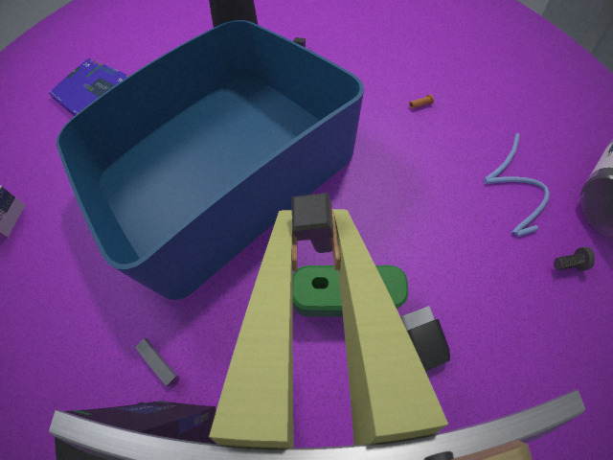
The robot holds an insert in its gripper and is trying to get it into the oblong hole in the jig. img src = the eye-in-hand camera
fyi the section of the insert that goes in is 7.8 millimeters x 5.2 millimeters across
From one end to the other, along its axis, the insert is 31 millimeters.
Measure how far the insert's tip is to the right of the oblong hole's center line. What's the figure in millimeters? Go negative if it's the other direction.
0

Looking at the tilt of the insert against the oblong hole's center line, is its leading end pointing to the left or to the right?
right

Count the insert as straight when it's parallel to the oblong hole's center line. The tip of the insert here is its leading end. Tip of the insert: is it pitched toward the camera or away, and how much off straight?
Away, 3°

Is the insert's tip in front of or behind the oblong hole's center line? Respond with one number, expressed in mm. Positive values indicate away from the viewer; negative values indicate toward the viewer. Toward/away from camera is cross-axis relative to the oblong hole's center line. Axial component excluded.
0
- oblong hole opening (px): (320, 283)
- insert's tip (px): (324, 246)
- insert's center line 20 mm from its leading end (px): (316, 224)
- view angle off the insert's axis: 21°
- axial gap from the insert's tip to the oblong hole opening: 52 mm
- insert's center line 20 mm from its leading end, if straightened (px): (327, 222)
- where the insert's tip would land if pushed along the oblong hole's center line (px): (320, 282)
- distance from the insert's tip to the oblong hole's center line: 0 mm
